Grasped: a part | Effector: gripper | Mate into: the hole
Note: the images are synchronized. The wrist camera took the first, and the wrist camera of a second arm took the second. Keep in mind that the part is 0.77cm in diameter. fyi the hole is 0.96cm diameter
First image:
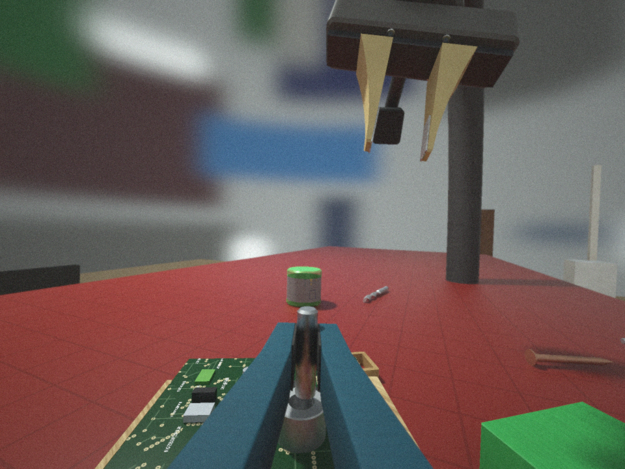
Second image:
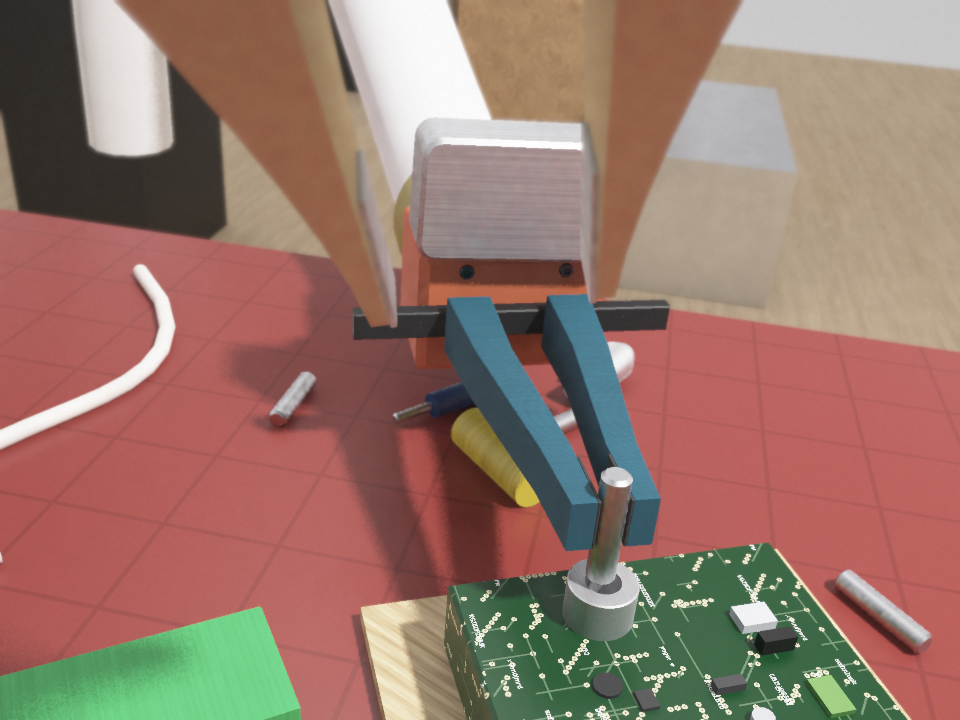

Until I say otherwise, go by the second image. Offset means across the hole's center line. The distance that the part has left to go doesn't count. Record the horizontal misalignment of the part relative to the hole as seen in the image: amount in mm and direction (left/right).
1.1 mm left
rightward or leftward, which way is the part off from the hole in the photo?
leftward
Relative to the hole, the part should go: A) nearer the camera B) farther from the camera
B
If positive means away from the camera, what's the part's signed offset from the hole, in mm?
-0.9 mm
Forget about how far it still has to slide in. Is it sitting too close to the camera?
Yes
